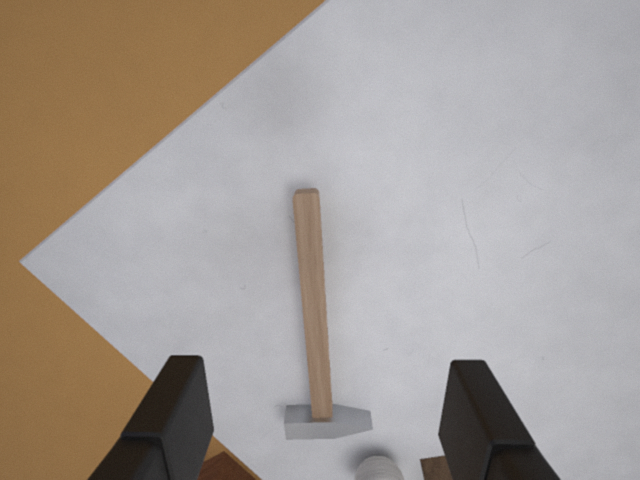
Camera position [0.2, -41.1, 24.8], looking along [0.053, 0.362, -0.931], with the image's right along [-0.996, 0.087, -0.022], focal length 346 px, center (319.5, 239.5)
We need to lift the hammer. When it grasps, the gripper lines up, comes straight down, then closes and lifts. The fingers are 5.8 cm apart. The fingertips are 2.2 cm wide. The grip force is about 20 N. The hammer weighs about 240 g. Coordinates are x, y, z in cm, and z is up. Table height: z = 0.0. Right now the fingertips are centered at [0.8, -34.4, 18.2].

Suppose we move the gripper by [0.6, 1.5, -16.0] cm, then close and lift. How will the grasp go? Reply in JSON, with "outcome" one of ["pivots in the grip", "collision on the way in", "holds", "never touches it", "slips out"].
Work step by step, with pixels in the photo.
Open fingertips: [278, 232] and [362, 232]
Their height above the table: 2.2 cm
Way in: clear.
Between the pads: nothing. They close 0.7 cm short of it.
Answer: {"outcome": "never touches it"}
